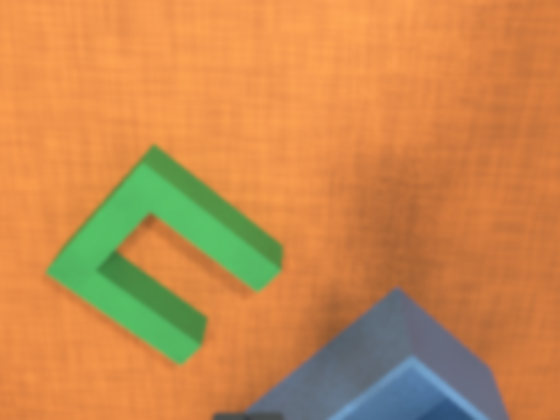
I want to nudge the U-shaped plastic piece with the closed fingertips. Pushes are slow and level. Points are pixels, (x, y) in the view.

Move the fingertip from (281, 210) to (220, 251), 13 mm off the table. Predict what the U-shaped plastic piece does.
It slides, and turns clockwise by about 15° (seen from above).
